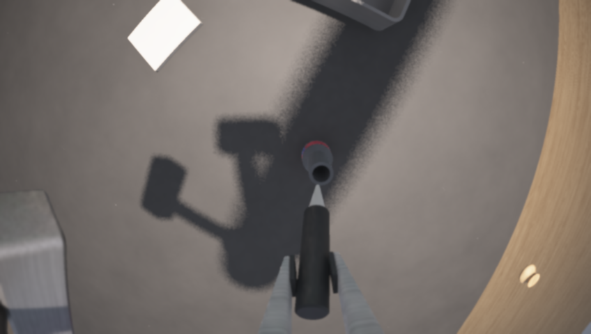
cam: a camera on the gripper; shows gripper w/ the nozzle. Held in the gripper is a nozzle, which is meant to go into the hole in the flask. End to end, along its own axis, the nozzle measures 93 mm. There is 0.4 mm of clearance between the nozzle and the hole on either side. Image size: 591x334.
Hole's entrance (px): (321, 173)
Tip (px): (317, 185)
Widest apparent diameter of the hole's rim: 18 px
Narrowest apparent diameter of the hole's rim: 17 px
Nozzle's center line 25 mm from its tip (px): (316, 210)
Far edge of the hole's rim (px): (323, 182)
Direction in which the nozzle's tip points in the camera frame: [0.07, -0.55, 0.83]
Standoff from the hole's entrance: 1.6 mm
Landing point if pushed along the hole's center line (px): (317, 185)
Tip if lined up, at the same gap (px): (321, 174)
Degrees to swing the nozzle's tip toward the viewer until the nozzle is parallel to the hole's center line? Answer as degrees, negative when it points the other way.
-13.2
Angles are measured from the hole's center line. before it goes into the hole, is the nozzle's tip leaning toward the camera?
yes
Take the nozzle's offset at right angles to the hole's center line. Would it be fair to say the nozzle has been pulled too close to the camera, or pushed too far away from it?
pushed
